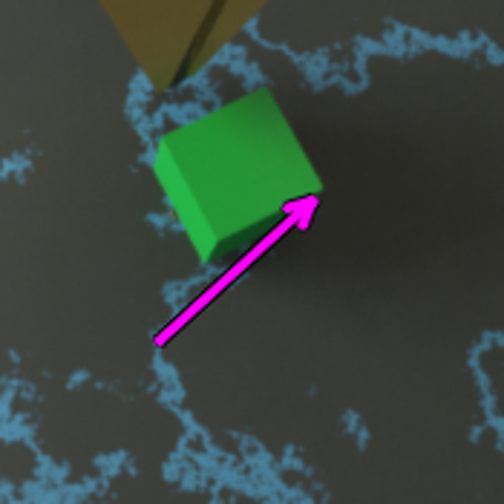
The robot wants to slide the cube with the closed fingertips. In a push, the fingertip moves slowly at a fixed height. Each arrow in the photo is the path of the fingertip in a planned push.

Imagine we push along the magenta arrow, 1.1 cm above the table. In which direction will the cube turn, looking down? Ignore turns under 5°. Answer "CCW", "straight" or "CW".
CCW
